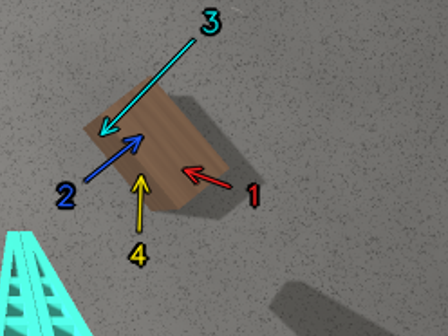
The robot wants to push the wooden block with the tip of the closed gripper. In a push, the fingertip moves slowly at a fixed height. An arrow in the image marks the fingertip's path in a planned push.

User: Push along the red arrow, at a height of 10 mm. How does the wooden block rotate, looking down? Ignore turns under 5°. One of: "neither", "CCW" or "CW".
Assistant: neither
